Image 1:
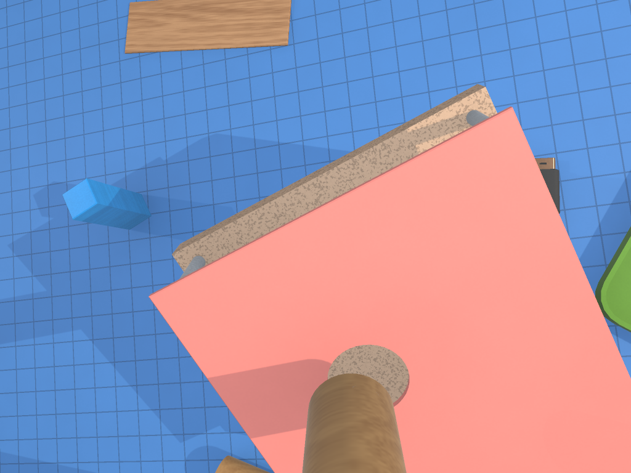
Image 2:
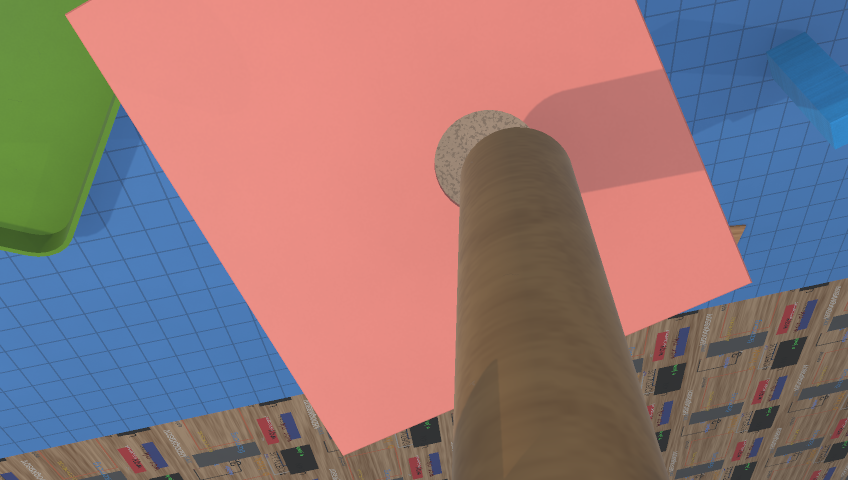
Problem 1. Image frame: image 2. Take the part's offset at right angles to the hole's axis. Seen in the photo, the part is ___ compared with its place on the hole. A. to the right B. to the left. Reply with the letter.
A

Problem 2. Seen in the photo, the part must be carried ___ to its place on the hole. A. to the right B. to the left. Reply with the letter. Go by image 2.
B

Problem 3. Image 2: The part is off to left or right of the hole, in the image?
Right

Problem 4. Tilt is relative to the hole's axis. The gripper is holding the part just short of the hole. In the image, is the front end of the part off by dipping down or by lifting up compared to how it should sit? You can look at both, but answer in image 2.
up
